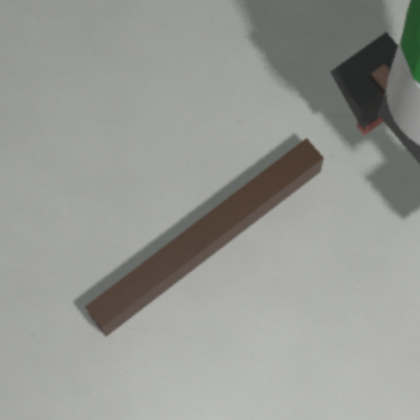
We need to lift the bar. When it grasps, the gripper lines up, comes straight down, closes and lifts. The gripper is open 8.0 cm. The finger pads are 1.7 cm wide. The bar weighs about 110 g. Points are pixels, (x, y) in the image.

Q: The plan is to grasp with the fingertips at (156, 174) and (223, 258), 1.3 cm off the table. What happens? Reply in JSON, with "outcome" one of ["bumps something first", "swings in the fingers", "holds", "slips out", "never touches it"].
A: {"outcome": "holds"}
